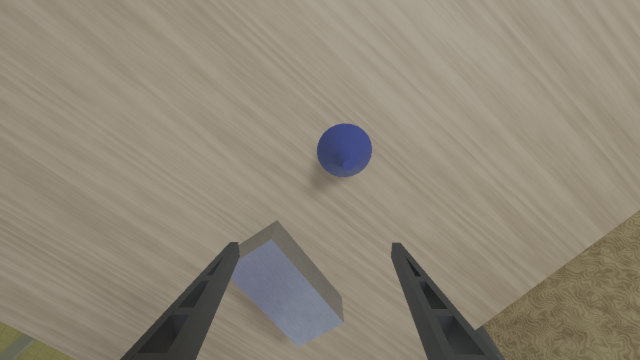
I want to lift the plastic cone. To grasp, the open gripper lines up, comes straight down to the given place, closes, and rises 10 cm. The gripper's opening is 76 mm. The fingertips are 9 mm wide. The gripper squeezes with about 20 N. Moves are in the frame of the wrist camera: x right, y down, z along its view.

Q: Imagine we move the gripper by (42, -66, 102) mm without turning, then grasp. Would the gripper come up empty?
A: Yes.

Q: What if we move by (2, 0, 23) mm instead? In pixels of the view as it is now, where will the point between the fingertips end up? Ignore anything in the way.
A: (319, 240)

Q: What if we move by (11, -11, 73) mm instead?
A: (331, 210)
